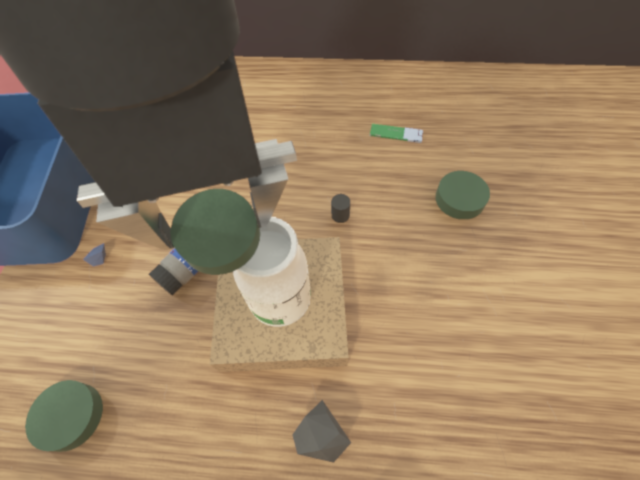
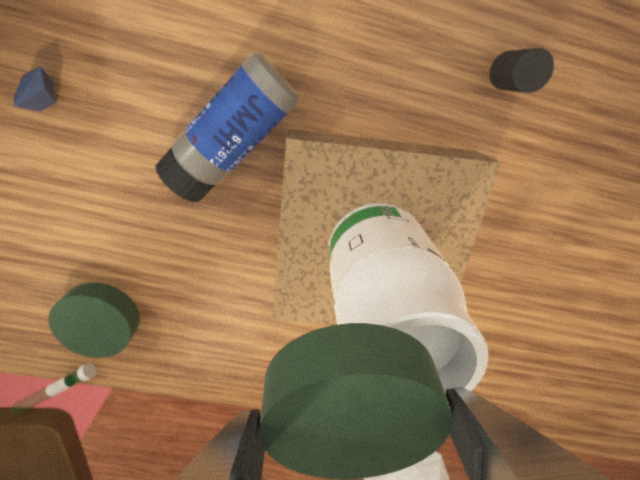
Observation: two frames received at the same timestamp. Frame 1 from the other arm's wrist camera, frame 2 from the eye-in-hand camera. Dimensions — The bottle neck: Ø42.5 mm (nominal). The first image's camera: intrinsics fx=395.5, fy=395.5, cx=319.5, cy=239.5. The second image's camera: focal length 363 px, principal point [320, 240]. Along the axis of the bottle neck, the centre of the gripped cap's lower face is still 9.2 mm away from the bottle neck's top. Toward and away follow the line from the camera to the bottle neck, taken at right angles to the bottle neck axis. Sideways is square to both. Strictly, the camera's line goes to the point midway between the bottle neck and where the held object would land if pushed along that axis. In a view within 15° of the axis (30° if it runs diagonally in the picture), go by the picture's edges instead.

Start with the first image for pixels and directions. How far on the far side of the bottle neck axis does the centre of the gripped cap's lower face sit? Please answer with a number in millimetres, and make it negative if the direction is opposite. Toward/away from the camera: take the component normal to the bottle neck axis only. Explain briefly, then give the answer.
The first image: leading end at [220, 236], bottle neck at [263, 244]
The second image: leading end at [349, 381], bottle neck at [421, 369]
Let g be the gap along the axis, d the offset away from the first image's camera, and s the offset to the right in the first image
s ≈ -21.7 mm
In the first image it looks 12.7 mm out along the axis: 0.5 g + 0.86 d + 0.08 s = 12.7
In the second image it looks -2.5 mm out along the axis: 0.74 g - 0.67 d + 0.08 s = -2.5
Solving: g = 9.3 mm, d = 11.4 mm
Answer: 11.4

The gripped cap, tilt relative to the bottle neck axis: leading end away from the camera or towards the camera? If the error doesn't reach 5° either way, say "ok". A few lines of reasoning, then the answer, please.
Leading end at [220, 236]
10 mm back along its center line: [215, 229]
If it were straight, that would be at [215, 227]
The difference has a component of 2.0 px towards the camera
At about 1.44 px/mm, that's 2.0 / 1.44 = 1.4 mm
Its rear end leans asin(1.4 / 10) = 8° that way, so its leading end points away from the camera
Answer: away
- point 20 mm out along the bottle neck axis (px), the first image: [257, 228]
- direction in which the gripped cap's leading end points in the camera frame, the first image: [0.00, 0.36, 0.93]
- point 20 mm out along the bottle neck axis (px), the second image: [443, 425]
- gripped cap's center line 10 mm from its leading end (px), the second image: [353, 415]
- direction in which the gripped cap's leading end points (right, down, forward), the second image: [-0.04, -0.55, 0.83]
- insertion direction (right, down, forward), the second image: [-0.03, -0.43, 0.90]
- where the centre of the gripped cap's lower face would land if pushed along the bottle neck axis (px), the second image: [346, 358]
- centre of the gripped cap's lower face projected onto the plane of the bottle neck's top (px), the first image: [223, 243]

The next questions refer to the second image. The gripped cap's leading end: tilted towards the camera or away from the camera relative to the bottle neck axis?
towards

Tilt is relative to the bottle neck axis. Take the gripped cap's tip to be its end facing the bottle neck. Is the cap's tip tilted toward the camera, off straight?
Yes.
